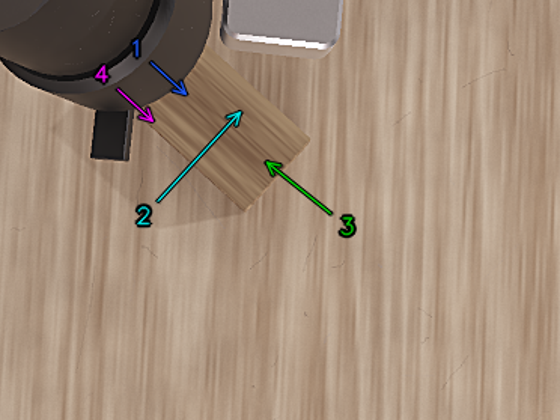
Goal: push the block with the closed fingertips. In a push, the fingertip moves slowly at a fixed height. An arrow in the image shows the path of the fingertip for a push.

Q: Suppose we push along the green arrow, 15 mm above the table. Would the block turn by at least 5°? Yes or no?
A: No
